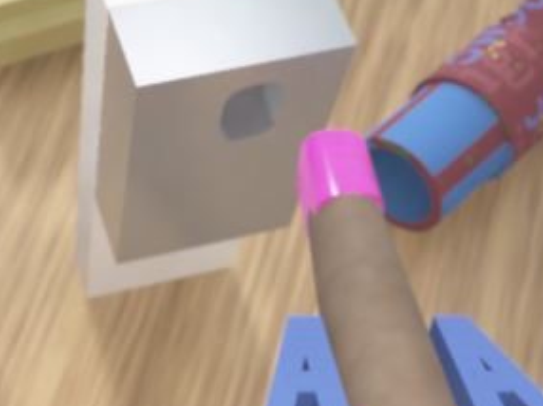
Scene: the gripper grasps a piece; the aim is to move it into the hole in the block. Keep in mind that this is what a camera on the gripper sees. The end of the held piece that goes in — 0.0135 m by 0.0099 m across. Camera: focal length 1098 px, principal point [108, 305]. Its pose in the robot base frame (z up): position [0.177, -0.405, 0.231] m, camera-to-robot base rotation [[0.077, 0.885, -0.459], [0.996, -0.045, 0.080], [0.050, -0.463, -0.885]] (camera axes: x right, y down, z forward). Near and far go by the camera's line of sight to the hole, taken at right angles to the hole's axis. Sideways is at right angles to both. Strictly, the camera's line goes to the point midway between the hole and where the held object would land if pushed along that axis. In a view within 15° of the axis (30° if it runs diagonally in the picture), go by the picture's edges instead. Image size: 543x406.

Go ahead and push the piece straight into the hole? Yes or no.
No. Tilt the piece's back end 7 degrees to the right and 23 degrees away from the viewer, pivoting on its leading end. Move the piece 8.1 mm to the left and 1.1 mm away from the viewer. Then push it straight in.
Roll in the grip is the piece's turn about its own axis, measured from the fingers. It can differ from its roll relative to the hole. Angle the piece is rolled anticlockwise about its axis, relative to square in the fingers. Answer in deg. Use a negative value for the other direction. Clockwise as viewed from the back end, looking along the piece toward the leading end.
1
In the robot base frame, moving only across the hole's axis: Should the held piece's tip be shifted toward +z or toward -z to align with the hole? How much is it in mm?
-z, 4.3 mm
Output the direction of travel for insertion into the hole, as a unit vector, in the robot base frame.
[-0.98, -0.19, 0.00]
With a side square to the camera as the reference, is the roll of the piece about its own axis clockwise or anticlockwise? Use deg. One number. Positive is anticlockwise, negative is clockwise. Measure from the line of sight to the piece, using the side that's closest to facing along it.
-18
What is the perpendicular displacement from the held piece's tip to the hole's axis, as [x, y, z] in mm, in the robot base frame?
[1.4, -6.8, -4.3]
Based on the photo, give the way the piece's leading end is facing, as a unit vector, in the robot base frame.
[-0.95, 0.08, -0.31]
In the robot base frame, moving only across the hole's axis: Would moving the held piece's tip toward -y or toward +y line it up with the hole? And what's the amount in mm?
-y, 6.8 mm
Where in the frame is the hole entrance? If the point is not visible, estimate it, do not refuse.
[251, 112]
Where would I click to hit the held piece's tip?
[329, 163]
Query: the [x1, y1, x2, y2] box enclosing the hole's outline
[218, 82, 286, 140]
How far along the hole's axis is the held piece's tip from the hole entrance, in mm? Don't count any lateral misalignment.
15.4 mm
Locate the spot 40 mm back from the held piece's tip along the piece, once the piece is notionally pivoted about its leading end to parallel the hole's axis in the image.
[430, 391]
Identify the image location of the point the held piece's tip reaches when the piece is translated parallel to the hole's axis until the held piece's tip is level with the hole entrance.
[296, 88]
